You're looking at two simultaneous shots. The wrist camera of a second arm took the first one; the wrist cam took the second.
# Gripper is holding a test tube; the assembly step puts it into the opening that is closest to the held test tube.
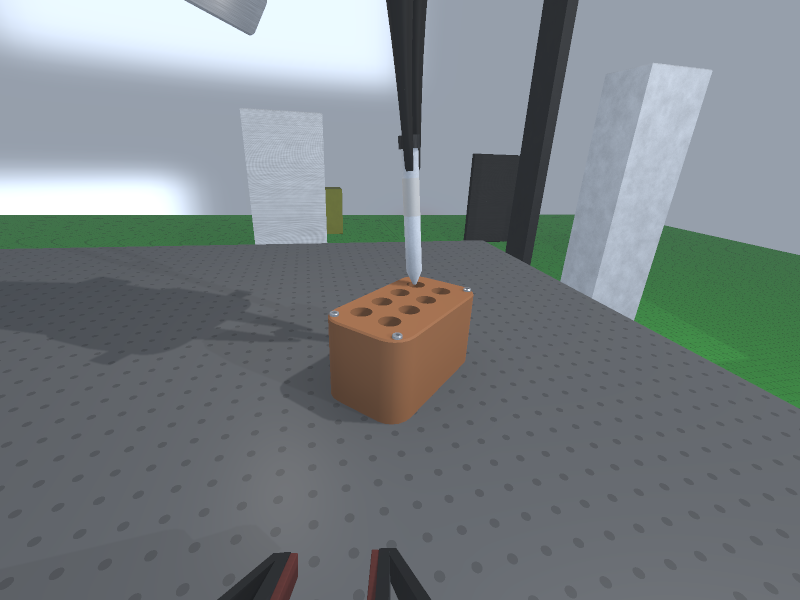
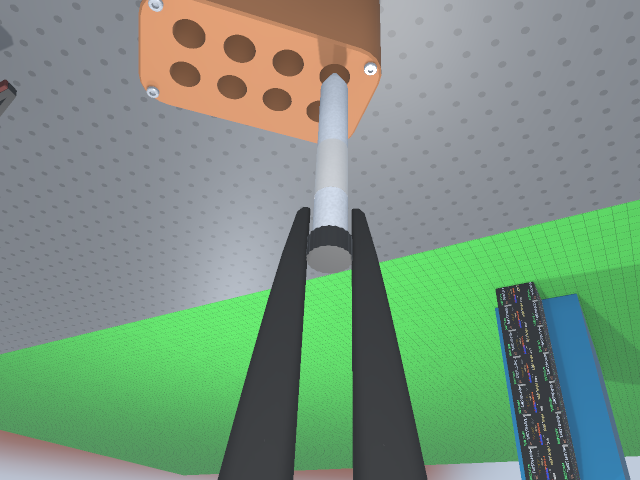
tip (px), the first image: (414, 283)
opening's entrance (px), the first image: (415, 284)
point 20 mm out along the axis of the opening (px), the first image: (417, 251)
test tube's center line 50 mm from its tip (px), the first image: (411, 196)
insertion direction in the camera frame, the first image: [-0.04, 0.92, 0.38]
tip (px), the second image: (334, 75)
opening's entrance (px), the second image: (334, 76)
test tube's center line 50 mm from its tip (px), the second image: (331, 174)
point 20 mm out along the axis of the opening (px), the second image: (332, 116)
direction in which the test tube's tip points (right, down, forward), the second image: [0.04, -0.77, 0.64]
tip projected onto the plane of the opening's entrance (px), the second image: (334, 75)
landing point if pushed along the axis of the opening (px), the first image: (414, 284)
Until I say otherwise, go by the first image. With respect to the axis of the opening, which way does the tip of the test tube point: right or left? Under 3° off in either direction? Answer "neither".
right
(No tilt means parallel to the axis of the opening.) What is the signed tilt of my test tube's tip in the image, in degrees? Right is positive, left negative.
5°
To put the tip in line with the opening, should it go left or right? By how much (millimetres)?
right, 1 mm
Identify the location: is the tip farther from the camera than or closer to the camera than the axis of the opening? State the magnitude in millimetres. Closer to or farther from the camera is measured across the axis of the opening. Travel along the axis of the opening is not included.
0 mm
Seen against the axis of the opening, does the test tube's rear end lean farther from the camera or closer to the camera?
farther
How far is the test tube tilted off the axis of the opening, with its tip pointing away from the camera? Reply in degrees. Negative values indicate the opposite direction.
-2
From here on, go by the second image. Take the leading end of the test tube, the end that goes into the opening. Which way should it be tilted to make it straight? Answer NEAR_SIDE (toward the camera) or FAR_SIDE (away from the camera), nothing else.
NEAR_SIDE
